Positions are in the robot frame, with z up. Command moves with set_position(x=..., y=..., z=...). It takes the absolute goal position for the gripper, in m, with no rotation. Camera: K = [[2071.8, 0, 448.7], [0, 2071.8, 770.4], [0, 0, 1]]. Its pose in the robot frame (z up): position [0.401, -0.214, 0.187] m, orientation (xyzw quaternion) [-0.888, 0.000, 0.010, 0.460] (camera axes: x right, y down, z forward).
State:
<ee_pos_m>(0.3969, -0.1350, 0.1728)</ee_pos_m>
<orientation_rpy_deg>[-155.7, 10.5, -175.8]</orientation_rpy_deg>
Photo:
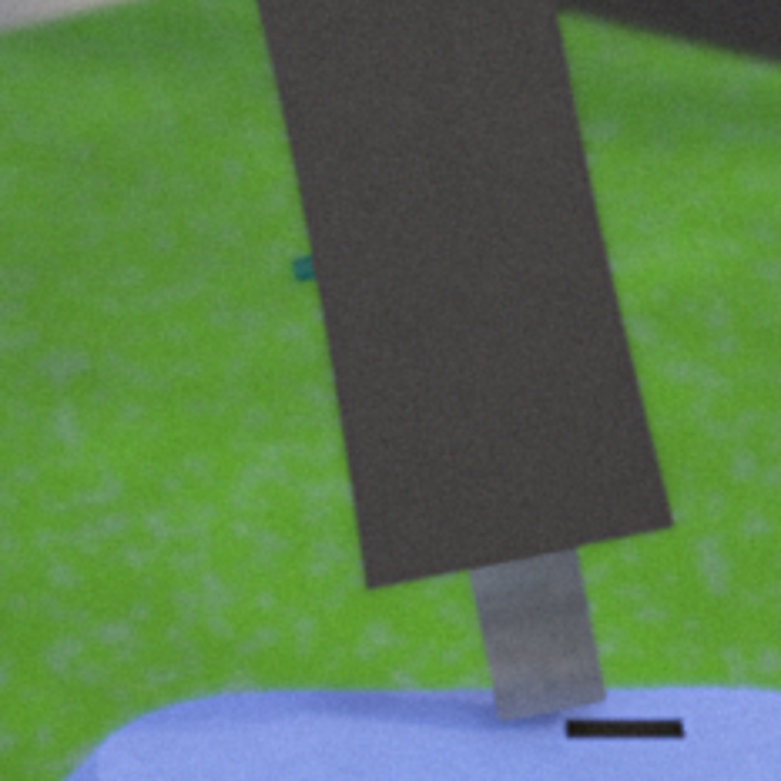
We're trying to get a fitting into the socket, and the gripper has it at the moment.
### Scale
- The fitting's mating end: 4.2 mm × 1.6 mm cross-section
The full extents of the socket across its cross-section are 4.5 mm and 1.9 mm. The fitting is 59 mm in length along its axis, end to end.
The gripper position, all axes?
(0.3969, -0.1350, 0.1728)

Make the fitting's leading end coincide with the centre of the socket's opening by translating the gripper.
set_position(x=0.3996, y=-0.1356, z=0.1722)
